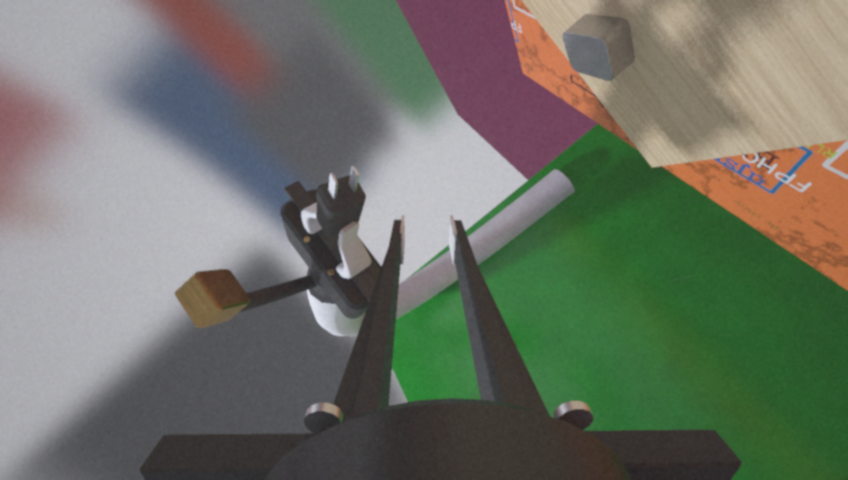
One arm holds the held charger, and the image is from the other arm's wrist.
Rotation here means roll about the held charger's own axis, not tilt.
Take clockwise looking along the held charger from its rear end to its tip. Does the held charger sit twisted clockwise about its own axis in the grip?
no
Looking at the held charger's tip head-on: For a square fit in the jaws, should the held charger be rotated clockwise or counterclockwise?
counterclockwise
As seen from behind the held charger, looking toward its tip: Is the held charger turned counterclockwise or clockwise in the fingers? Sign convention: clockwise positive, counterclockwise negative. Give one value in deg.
-8
